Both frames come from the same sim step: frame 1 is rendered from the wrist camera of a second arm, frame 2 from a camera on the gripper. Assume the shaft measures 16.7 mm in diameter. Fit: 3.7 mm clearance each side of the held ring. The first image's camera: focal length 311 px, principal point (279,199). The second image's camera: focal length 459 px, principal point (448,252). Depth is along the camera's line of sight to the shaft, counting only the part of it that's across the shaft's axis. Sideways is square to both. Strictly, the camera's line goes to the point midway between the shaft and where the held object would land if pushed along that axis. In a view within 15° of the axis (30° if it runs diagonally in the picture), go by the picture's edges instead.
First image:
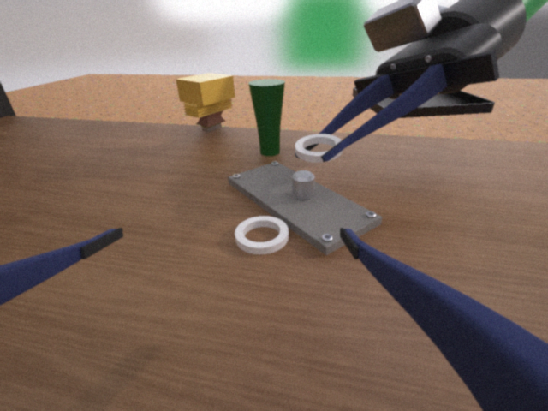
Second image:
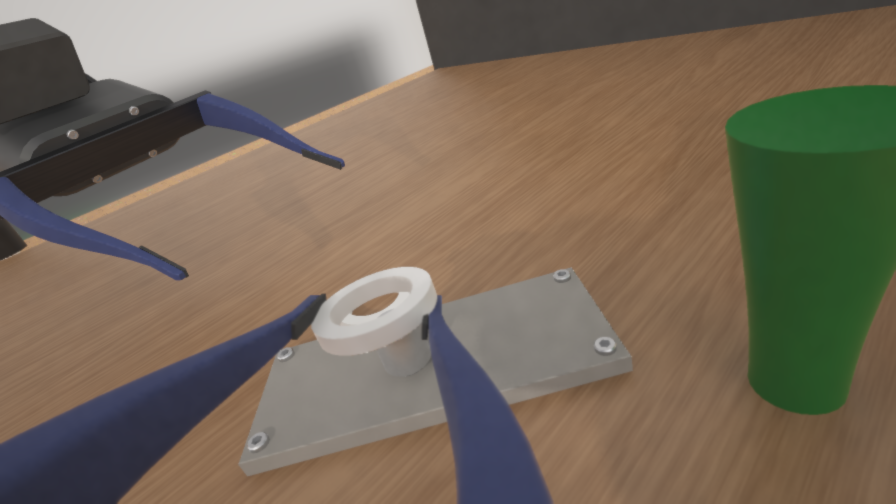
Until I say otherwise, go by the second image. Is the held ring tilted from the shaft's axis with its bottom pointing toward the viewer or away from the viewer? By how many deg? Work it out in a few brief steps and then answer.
If it were straight, the held ring would be seen about 57° from end-on
It's seen about 64° from end-on
Its top leans 64 - 57 = 7° away from the viewer, so its bottom points toward the viewer
So: toward, 7°
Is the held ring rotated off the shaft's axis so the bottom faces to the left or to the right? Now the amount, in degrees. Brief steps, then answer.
Bottom at (378,315)
10 mm back along its center line: (365,285)
If it were straight, that would be at (366,286)
The difference has a component of 0.5 px to the left
At about 3.78 px/mm, that's 0.5 / 3.78 = 0.1 mm
Its top leans asin(0.1 / 10) = 1° that way, so its bottom points to the right
So: right, 1°
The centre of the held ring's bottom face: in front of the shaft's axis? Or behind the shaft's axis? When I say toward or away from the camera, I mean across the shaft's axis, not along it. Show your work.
The second image: bottom at (378,315), shaft at (391,320)
The first image: bottom at (319,150), shaft at (303,174)
Let g be the gap along the axis, d the offset away from the second image's camera, and s the offset to the right in the second image
s ≈ -3.0 mm
In the second image it looks 2.7 mm out along the axis: 0.83 g + 0.56 d + 0.01 s = 2.7
In the first image it looks 17.0 mm out along the axis: 0.9 g - 0.36 d + 0.25 s = 17.0
Solving: g = 13.6 mm, d = -15.3 mm
So: in front
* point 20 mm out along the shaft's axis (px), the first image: (303,148)
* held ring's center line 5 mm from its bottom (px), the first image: (318,144)
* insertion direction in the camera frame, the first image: [0.03, 0.86, 0.51]
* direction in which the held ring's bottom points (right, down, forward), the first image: [0.09, 0.80, 0.59]
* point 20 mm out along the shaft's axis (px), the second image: (370,269)
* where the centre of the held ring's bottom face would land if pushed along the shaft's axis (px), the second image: (394,351)
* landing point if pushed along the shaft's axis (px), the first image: (318,167)
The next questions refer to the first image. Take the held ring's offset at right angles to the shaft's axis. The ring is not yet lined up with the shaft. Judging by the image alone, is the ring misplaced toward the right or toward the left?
Toward the right
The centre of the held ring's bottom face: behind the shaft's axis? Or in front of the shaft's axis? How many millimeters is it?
behind, 11.1 mm
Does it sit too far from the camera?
Yes.
